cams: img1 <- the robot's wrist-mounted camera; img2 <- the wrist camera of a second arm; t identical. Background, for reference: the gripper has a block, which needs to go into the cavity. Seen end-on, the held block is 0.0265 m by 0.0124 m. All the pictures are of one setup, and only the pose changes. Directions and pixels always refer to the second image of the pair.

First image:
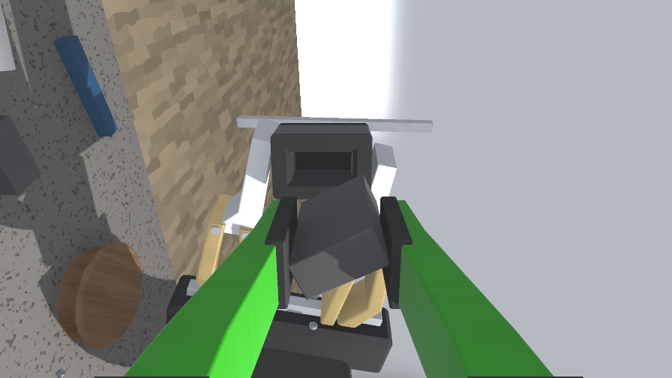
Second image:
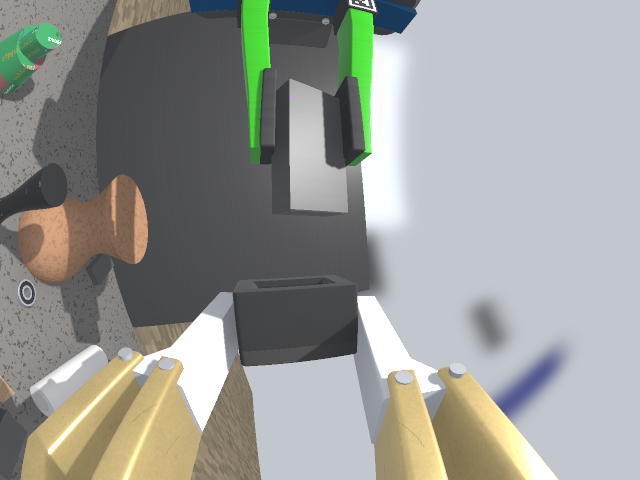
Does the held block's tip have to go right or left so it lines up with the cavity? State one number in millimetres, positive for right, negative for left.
-9
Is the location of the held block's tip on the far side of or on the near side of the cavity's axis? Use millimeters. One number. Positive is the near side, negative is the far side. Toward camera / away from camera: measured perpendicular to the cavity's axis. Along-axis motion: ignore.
+5

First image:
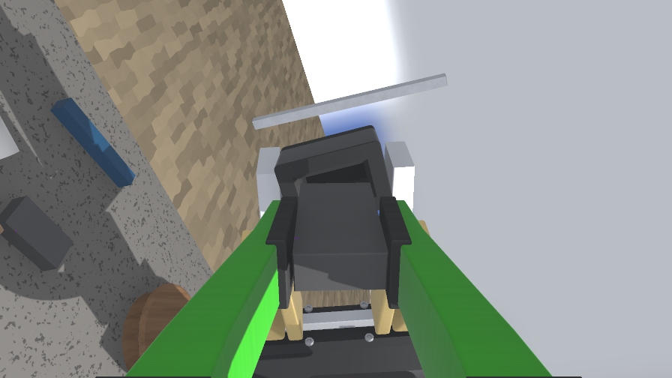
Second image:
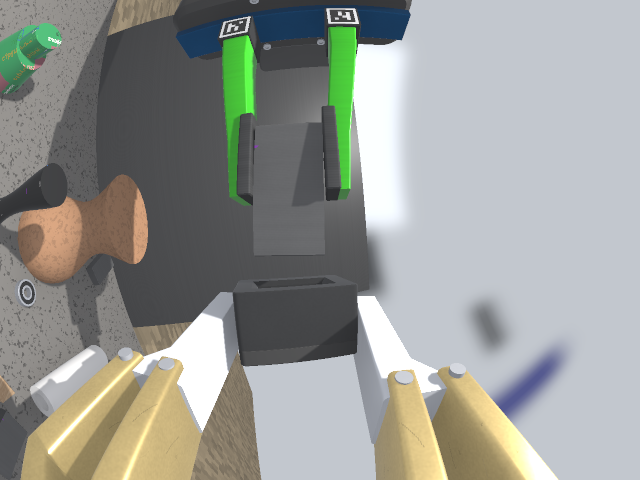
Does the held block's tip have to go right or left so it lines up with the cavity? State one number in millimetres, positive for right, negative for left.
0
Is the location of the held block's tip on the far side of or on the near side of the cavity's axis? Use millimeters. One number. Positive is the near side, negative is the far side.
0

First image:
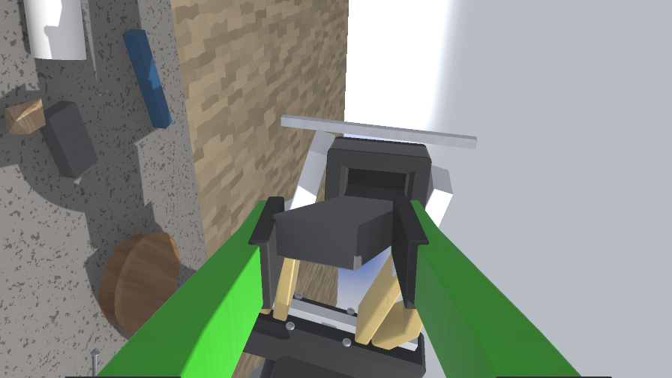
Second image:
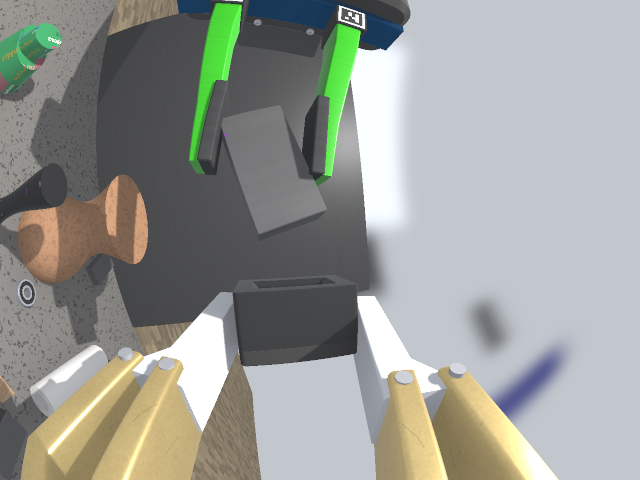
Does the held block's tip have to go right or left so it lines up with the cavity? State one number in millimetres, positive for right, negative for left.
-1
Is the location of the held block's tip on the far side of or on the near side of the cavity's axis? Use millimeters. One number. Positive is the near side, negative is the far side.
+4

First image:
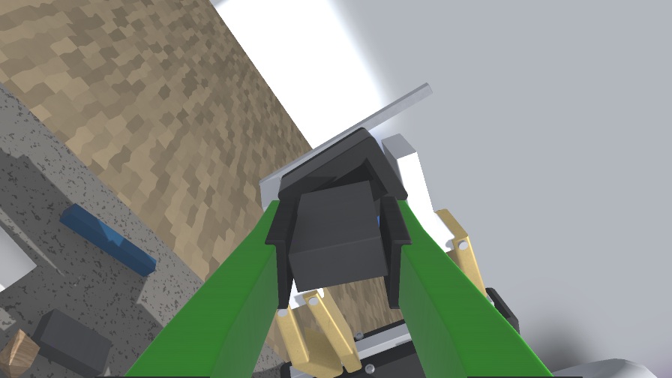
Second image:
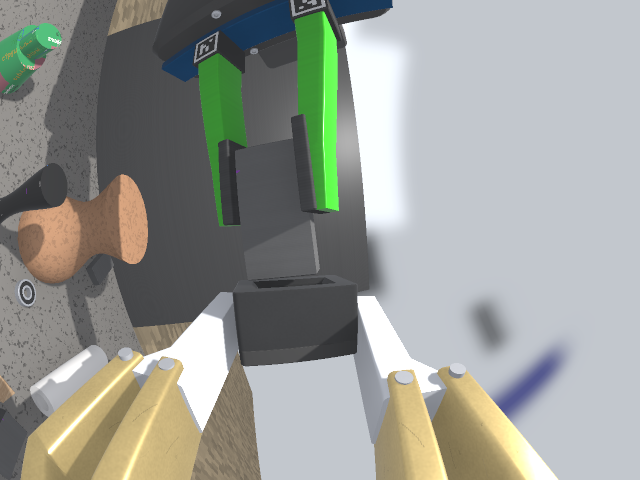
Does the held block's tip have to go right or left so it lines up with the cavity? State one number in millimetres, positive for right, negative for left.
+3
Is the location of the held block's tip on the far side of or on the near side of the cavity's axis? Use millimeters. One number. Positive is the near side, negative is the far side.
0

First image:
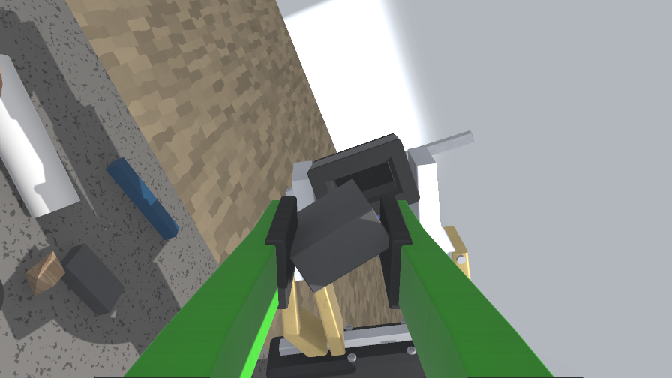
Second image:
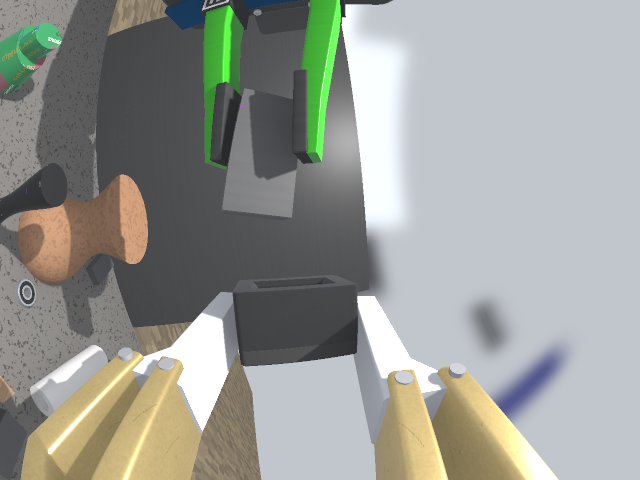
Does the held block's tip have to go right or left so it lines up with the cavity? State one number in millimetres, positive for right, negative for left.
+14
